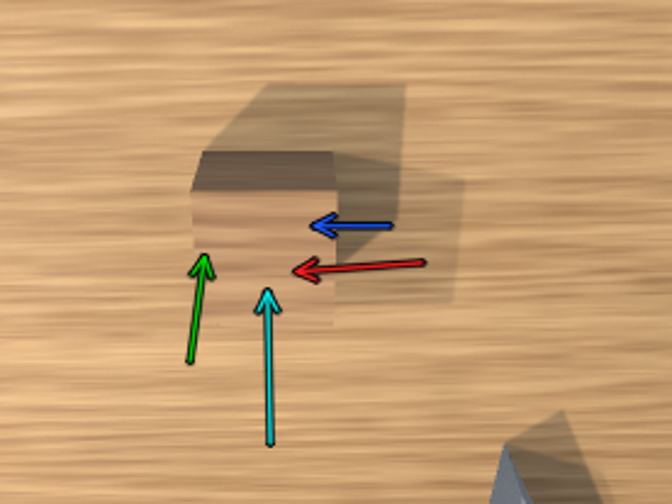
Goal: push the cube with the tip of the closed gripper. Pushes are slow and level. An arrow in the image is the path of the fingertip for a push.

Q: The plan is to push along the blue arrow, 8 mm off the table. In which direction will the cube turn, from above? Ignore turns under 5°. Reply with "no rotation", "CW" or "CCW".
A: no rotation
